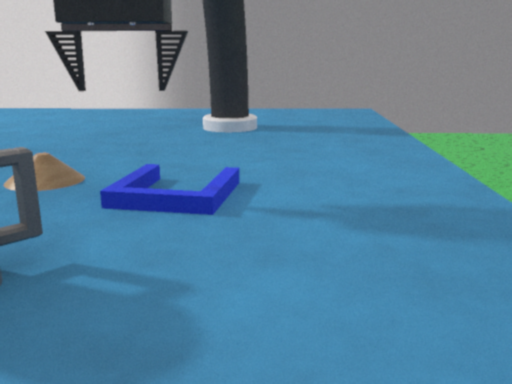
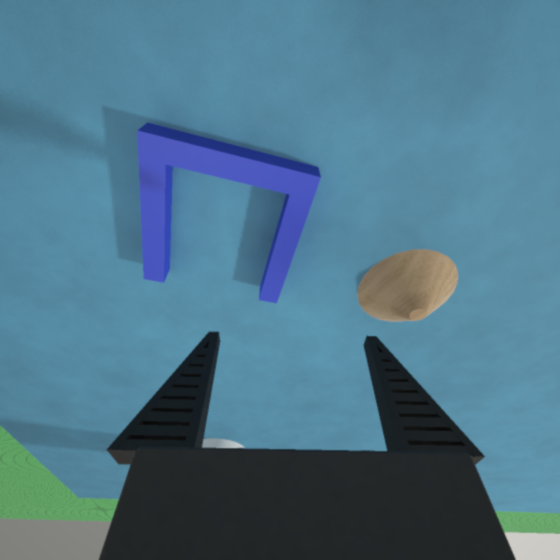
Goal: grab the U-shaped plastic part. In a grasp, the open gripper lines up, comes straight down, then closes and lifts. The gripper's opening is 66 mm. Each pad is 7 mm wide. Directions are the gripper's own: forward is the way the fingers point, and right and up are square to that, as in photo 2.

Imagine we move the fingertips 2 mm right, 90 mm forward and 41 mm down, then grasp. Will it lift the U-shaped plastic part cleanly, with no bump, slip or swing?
Yes.

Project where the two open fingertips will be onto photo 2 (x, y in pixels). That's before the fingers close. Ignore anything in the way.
(245, 277) and (331, 280)
